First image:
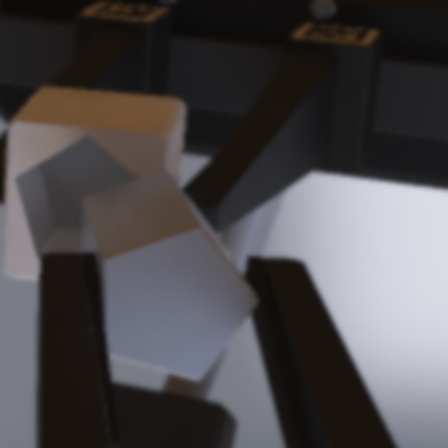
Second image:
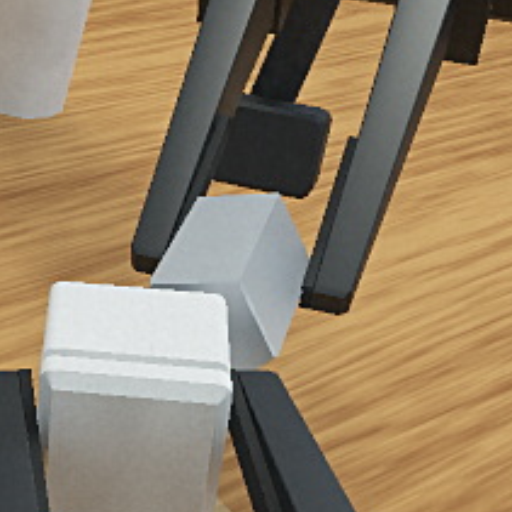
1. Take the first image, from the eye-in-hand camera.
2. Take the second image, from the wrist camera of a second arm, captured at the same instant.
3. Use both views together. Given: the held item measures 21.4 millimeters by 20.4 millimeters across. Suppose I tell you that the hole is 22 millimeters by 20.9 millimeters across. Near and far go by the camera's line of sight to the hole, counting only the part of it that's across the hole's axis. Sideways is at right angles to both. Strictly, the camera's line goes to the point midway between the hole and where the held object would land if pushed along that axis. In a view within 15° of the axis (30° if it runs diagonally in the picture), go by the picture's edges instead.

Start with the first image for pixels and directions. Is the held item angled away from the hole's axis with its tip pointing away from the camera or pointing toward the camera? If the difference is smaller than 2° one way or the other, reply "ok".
Away
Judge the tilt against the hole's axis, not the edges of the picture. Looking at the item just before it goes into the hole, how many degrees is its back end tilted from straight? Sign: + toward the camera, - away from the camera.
+10°
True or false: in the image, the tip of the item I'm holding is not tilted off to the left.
False
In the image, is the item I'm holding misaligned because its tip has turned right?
No
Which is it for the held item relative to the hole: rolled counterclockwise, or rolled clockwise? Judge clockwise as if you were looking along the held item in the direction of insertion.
Clockwise
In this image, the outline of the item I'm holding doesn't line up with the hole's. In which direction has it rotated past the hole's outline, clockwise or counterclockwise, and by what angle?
Clockwise, 14°.
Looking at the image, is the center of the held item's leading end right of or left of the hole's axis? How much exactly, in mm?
Right, 10.3 mm
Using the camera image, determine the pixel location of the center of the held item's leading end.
(143, 238)
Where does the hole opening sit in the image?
(83, 207)
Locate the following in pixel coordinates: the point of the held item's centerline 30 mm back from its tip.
(168, 295)
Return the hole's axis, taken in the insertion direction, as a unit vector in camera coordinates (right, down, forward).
[0.24, -0.28, 0.93]
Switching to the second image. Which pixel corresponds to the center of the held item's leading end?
(201, 337)
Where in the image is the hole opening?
(130, 361)
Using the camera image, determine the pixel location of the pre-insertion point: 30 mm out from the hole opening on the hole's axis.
(134, 256)
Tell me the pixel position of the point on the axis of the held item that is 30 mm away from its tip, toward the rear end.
(240, 255)
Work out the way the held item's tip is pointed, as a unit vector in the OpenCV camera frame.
[-0.38, 0.42, -0.82]
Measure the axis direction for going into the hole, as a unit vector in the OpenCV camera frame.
[-0.15, 0.53, -0.83]
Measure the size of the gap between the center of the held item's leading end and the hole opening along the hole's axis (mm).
3.9 mm
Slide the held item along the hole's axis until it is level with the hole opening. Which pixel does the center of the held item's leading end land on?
(201, 351)
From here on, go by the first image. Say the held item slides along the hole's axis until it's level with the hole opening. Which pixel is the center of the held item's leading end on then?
(146, 230)
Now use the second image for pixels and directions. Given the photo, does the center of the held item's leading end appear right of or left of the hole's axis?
Right
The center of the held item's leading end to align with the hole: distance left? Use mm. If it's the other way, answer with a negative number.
10.2
